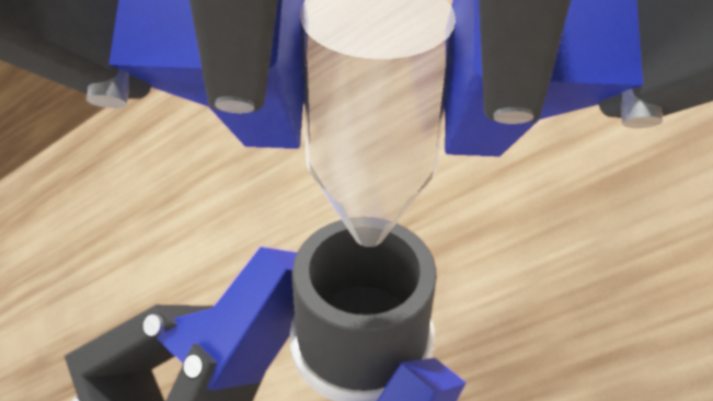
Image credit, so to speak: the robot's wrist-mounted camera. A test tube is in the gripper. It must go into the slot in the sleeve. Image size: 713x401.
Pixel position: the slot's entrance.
[364, 268]

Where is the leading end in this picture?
[369, 235]

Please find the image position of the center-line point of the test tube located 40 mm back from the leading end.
[375, 62]

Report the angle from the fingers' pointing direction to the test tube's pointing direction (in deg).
32°

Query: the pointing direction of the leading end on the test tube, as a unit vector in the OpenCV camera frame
[-0.03, 0.75, 0.66]

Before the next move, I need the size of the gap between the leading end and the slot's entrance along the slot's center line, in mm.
18.5 mm

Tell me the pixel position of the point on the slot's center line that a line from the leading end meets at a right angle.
[366, 209]

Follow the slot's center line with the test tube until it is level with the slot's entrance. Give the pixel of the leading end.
[366, 294]

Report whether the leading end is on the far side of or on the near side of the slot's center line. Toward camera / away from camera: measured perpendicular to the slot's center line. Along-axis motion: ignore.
Near side

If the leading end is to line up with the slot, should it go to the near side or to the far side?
Far side
